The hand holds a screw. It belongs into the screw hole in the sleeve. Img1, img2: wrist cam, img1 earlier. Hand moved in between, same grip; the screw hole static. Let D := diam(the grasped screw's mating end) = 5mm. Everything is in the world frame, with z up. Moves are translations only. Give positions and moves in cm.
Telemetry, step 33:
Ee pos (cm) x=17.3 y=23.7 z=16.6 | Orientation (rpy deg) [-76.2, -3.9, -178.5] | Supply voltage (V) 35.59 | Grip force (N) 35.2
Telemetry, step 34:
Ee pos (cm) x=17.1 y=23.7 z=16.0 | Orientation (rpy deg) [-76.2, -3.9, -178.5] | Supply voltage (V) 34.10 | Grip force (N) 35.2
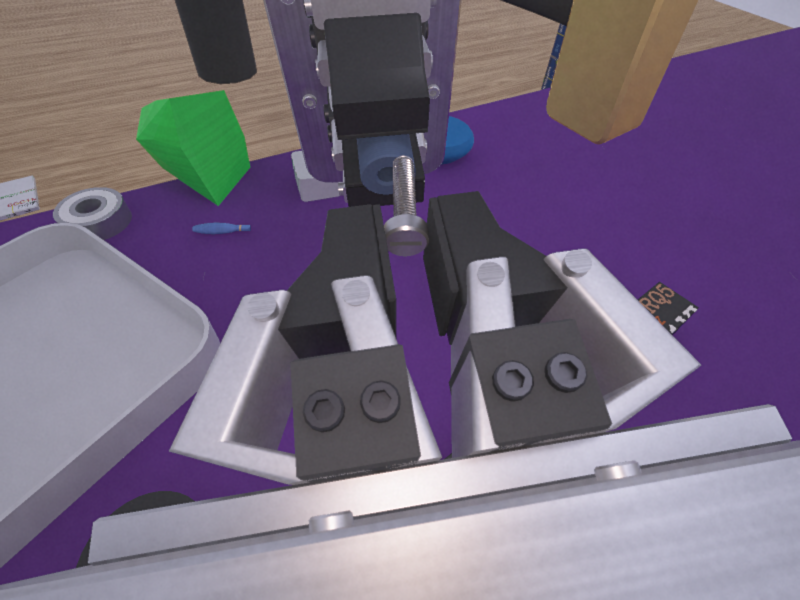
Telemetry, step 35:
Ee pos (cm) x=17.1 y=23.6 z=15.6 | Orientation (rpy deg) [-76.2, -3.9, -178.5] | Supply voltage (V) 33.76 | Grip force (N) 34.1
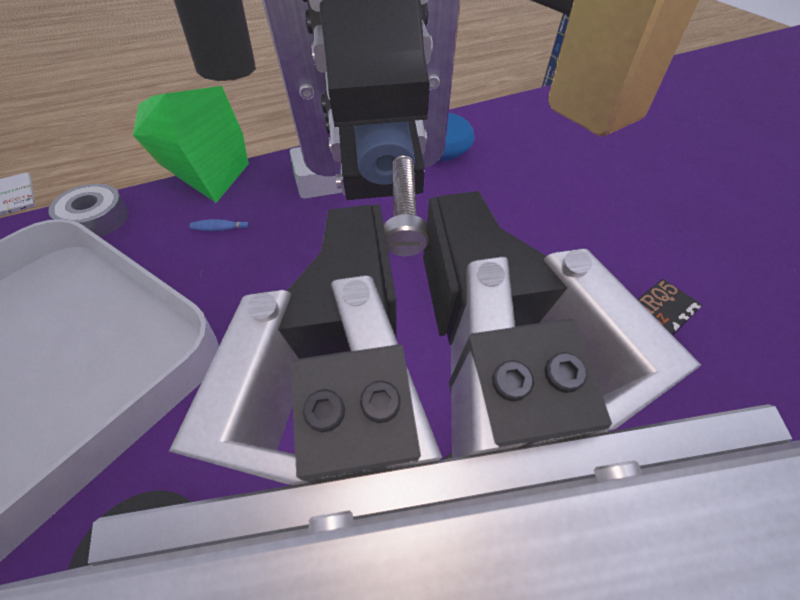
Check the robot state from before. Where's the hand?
x=17.1 y=23.6 z=15.6
